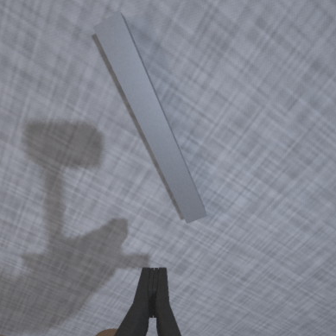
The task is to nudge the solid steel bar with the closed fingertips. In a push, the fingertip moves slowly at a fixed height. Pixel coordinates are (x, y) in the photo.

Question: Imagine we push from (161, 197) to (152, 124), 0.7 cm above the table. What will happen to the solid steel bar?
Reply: It slides along with almost no turn.
